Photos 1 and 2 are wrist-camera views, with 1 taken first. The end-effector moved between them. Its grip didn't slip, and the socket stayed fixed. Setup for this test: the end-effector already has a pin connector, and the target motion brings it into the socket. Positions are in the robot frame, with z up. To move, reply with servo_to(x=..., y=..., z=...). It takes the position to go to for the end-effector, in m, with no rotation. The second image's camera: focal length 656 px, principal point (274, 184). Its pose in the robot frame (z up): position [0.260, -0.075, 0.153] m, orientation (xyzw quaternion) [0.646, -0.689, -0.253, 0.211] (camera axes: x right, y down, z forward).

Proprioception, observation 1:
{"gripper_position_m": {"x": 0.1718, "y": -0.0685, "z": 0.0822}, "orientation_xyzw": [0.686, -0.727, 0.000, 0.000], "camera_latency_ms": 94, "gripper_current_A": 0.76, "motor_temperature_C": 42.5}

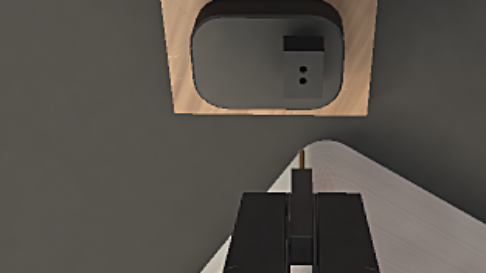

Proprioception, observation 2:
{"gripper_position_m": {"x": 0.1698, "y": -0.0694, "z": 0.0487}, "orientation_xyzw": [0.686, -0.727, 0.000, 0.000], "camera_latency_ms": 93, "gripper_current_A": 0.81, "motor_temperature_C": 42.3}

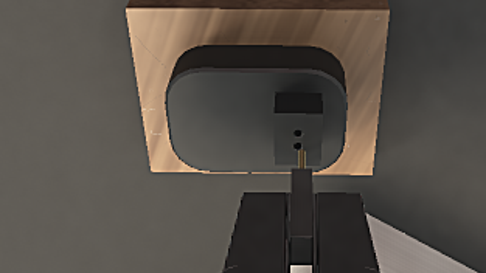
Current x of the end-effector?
0.1698
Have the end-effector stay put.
servo_to(x=0.1698, y=-0.0694, z=0.0487)
